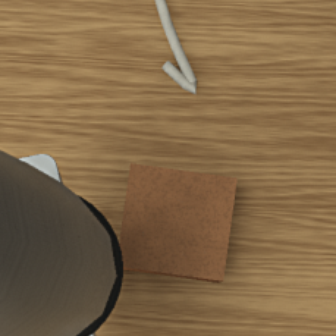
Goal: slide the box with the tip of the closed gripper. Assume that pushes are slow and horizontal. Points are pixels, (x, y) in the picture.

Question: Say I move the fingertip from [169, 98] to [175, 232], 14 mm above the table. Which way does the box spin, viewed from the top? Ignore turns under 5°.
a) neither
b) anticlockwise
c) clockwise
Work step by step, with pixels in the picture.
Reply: In the picture, it goes mostly down.
The center of mass is at [175, 224].
The push's line passes through the center of mass.
Pushing down, through the center of mass, slides it with almost no turn.
Answer: a
